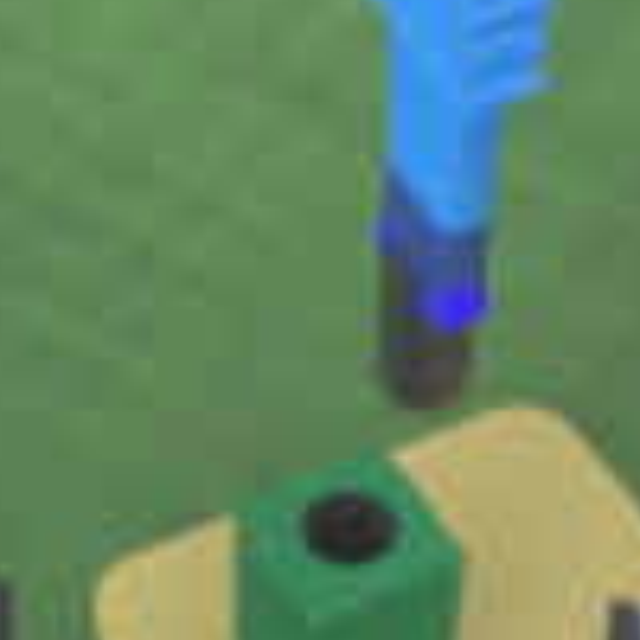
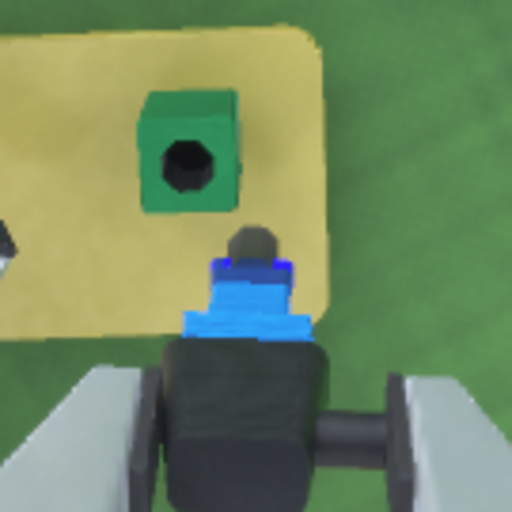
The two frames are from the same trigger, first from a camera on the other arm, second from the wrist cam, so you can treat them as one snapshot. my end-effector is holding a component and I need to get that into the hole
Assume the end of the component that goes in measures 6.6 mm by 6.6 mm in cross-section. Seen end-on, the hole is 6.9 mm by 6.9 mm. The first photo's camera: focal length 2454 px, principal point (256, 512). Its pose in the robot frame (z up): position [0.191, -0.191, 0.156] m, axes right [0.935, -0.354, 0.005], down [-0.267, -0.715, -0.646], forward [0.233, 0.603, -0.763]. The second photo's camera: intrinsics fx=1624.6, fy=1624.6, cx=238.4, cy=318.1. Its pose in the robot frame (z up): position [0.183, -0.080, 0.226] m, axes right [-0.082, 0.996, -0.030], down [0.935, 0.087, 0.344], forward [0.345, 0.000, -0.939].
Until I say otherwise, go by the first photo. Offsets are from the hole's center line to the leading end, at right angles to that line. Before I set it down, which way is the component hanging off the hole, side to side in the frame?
Right
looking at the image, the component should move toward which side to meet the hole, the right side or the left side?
the left side
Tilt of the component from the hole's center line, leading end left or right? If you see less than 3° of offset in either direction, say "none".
none
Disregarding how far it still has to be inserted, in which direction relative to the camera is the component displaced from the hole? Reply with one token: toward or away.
away
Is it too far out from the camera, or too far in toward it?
Too far out from the camera, 12.8 mm.
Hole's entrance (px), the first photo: (348, 528)
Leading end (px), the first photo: (421, 385)
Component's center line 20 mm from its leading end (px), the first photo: (438, 184)
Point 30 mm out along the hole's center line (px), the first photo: (365, 219)
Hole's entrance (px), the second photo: (187, 166)
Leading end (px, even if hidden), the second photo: (253, 247)
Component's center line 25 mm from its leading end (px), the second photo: (249, 312)
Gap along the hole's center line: 1.8 mm
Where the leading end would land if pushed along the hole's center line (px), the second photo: (254, 243)
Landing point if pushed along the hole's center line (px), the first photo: (420, 401)
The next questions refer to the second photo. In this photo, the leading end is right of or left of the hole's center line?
Right
